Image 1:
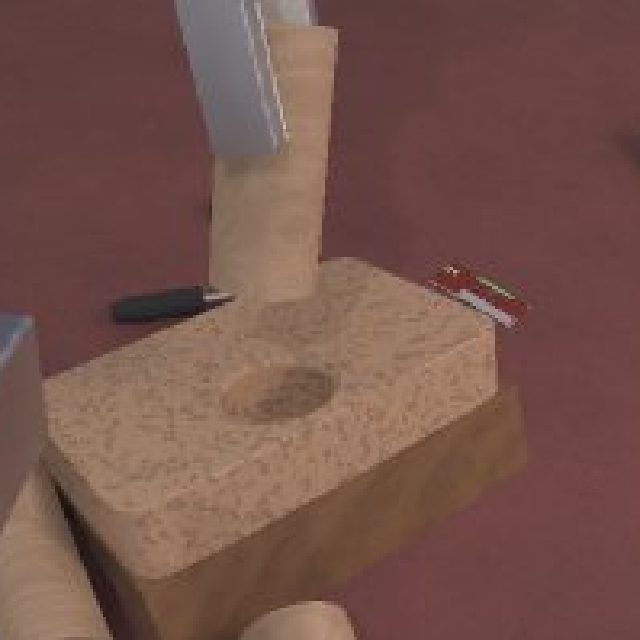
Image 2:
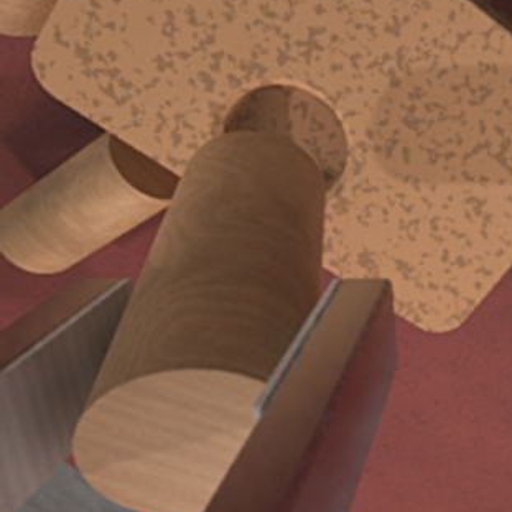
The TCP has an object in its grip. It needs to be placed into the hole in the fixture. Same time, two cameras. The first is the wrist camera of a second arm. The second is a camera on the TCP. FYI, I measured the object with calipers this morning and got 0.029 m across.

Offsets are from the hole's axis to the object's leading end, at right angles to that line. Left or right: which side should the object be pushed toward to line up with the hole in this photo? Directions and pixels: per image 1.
left
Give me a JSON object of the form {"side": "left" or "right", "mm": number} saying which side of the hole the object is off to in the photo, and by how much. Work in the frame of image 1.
{"side": "right", "mm": 1.7}
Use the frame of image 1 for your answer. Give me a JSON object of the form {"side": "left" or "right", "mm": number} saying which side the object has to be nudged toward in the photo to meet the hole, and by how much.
{"side": "left", "mm": 1.7}
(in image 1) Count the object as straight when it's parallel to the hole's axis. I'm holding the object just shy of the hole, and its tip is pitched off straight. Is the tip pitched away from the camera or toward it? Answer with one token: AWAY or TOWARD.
TOWARD
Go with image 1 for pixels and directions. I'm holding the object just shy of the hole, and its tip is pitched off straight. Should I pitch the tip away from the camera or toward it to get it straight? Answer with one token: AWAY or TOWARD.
AWAY
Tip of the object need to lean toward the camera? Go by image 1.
No
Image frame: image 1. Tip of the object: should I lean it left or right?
Right.
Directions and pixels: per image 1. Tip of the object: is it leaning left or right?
Left.
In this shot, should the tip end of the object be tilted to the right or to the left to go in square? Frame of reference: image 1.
It should be tilted to the right.
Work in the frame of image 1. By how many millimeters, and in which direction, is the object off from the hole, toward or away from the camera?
2.5 mm away from the camera
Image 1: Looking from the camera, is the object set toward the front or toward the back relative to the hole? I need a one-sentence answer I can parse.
It is set toward the back.
